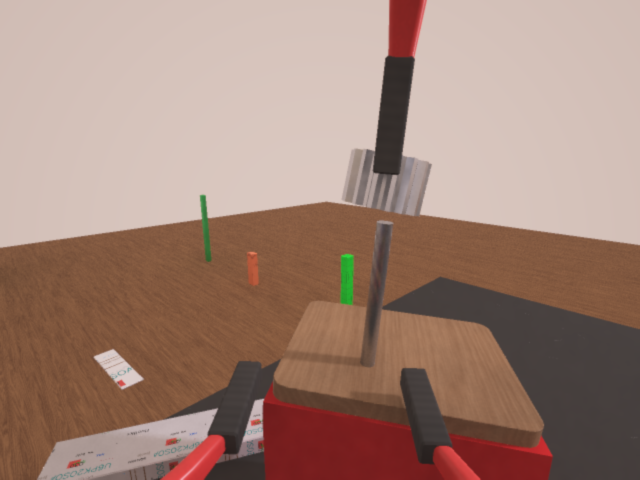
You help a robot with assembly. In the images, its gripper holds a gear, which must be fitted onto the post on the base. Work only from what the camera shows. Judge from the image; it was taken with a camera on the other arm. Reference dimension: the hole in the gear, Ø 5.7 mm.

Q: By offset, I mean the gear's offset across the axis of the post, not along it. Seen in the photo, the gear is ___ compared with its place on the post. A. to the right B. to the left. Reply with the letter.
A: B
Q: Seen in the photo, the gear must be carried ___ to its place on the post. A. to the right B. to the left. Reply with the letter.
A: A
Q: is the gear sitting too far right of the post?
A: no
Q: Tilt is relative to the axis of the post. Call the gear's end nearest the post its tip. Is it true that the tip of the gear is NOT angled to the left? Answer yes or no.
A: no
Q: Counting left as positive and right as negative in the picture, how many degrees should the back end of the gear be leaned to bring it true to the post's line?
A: 6°
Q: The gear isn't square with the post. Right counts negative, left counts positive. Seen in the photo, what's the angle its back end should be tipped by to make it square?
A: 6°
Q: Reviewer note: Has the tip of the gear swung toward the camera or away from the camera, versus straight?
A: The tip has swung 6° toward the camera.
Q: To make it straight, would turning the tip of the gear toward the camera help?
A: No
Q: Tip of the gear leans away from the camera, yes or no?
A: No
